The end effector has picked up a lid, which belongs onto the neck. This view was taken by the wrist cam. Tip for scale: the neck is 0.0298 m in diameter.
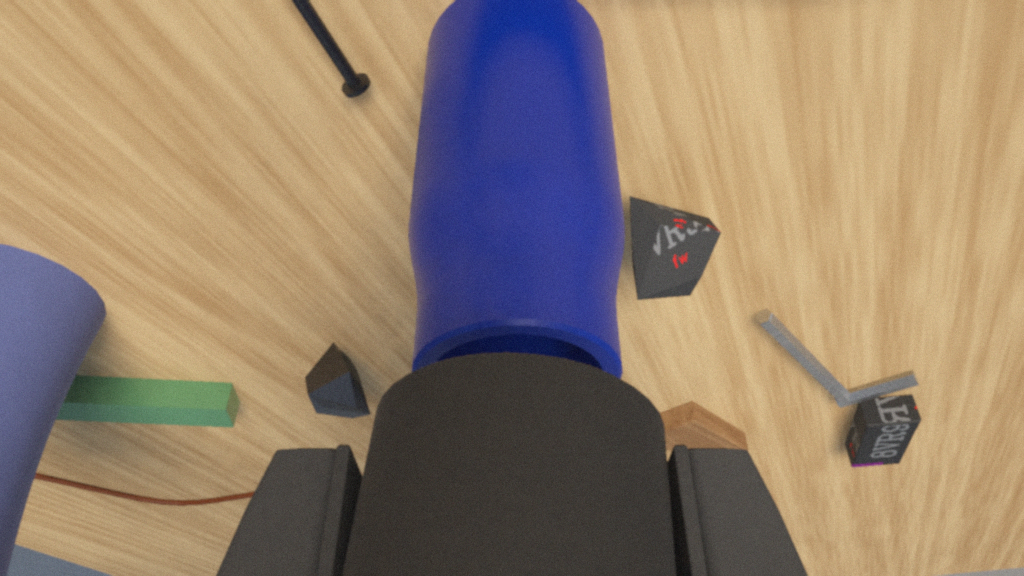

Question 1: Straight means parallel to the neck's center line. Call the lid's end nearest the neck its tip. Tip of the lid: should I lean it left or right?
Left.
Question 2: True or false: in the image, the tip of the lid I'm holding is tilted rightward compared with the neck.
True
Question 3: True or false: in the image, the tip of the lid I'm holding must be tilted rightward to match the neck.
False
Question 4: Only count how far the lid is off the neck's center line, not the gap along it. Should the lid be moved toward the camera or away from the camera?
away from the camera
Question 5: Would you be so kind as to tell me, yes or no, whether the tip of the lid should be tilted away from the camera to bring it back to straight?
No
